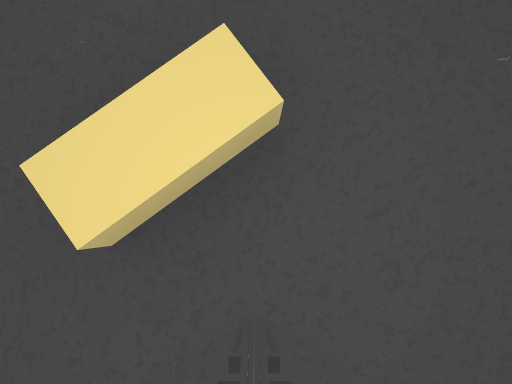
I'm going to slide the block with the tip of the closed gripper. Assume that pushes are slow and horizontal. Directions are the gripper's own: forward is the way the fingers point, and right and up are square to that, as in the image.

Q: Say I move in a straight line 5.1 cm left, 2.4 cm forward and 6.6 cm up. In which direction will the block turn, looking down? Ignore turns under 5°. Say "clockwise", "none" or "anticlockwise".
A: clockwise
